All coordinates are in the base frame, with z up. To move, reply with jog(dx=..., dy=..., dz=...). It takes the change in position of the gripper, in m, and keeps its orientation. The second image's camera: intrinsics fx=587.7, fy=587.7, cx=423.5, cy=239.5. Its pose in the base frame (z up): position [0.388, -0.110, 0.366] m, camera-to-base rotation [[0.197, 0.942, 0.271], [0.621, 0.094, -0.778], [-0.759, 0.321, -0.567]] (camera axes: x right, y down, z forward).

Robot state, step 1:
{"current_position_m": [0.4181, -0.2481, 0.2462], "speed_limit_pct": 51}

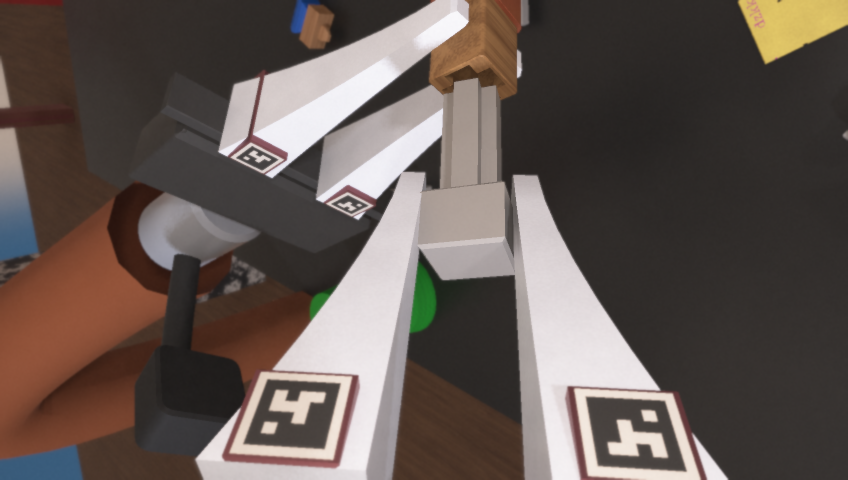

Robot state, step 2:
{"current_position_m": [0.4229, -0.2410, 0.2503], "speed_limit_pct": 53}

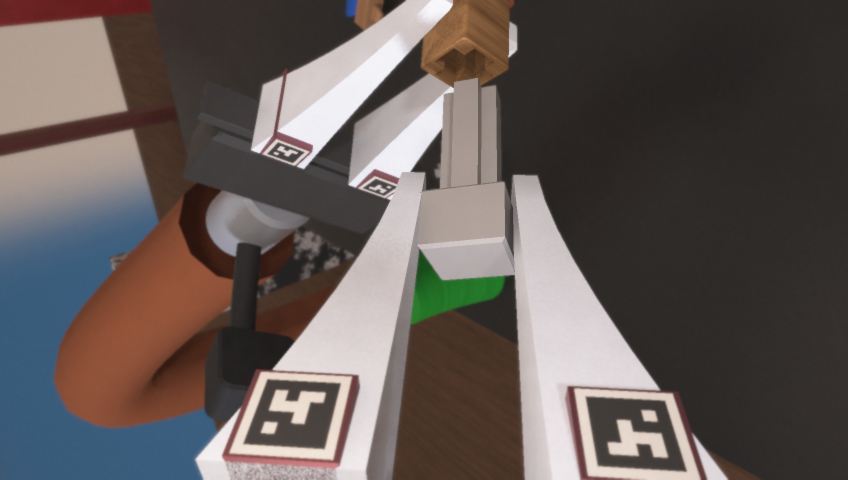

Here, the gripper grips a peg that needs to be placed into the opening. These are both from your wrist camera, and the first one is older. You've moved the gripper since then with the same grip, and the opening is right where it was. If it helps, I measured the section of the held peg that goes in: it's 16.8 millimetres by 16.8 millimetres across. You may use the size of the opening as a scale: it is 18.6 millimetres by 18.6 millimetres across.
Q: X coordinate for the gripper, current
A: 0.4229

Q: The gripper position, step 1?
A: [0.4181, -0.2481, 0.2462]

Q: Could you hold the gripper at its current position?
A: jog(dx=0.0000, dy=0.0000, dz=0.0000)
